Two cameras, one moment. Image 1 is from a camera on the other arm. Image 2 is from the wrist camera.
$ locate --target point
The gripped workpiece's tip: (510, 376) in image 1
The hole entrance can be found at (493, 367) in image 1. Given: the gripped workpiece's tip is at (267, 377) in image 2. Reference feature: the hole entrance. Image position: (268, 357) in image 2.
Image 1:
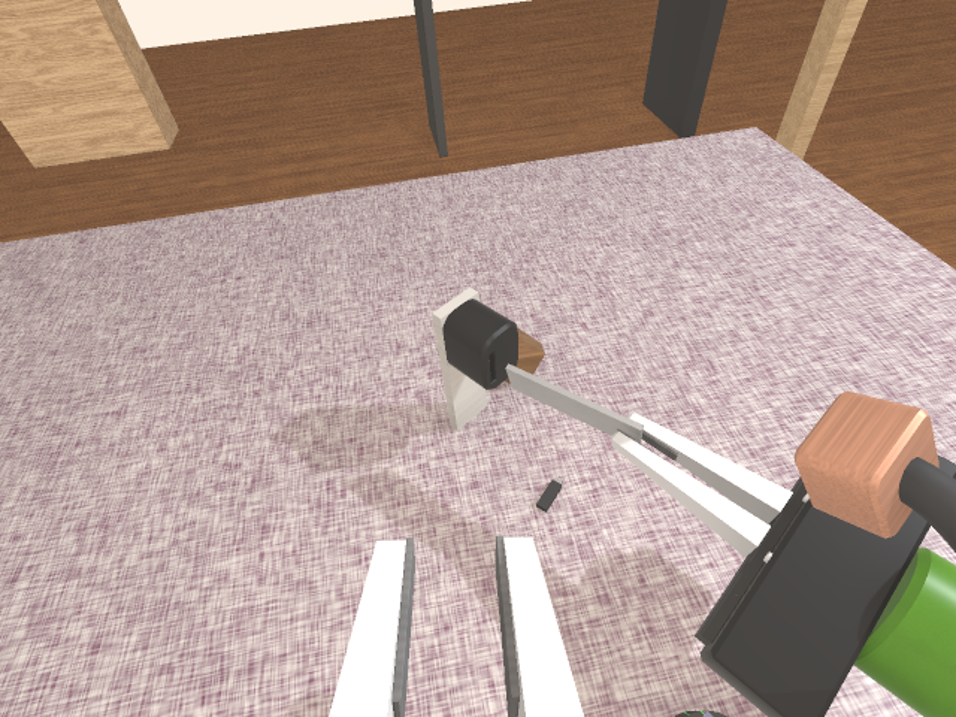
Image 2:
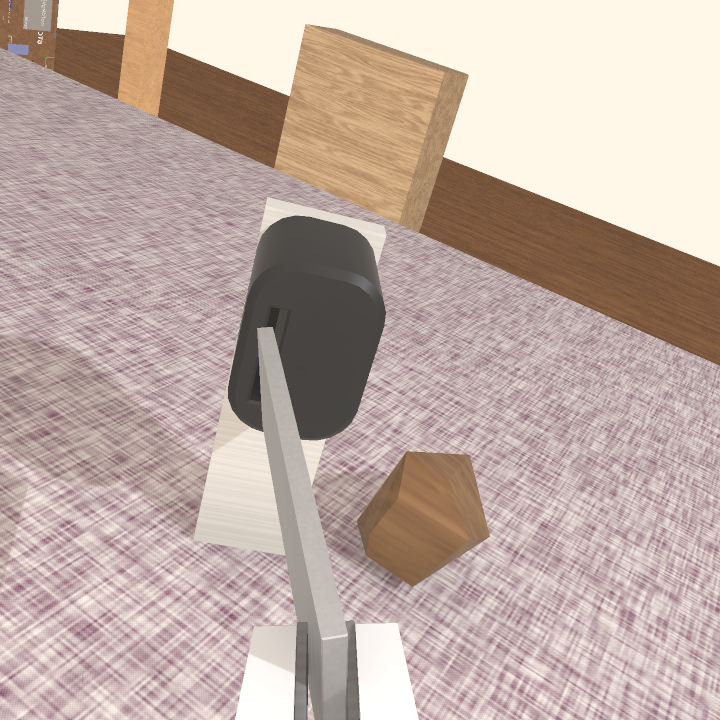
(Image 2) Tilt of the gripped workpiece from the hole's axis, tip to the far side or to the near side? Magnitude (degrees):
near side, 0.4°
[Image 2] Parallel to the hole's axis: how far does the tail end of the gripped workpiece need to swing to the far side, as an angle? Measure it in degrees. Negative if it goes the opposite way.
-0.4
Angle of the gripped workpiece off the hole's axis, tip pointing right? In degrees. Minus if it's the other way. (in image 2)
-9.2
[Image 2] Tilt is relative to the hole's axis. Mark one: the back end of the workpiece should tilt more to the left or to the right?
left
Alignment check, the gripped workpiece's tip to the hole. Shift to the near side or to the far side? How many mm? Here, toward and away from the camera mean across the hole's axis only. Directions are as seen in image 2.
far side, 2.7 mm
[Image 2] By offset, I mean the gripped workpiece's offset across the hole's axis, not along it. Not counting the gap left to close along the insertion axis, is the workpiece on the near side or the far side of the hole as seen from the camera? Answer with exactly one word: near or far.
near
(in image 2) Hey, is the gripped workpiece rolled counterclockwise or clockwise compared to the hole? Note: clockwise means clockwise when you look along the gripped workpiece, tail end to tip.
counterclockwise
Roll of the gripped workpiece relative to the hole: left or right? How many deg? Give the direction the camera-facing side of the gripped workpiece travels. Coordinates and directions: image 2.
left, 14.3°
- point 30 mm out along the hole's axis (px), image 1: (530, 392)
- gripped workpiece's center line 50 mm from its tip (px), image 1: (585, 411)
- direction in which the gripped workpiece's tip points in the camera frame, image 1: [-0.82, -0.38, 0.44]
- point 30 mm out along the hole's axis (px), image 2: (260, 426)
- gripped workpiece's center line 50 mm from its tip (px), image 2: (298, 530)
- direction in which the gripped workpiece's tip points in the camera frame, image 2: [-0.21, -0.49, 0.84]
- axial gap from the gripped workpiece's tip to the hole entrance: 14.2 mm
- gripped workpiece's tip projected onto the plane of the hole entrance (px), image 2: (270, 348)
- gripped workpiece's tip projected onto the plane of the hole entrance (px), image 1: (493, 364)
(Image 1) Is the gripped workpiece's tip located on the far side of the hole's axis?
no
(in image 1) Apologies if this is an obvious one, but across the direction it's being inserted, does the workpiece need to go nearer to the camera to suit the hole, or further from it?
further
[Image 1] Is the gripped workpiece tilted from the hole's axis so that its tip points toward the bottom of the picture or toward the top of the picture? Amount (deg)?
down, 8.0°
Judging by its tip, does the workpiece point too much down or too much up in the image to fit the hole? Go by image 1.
down
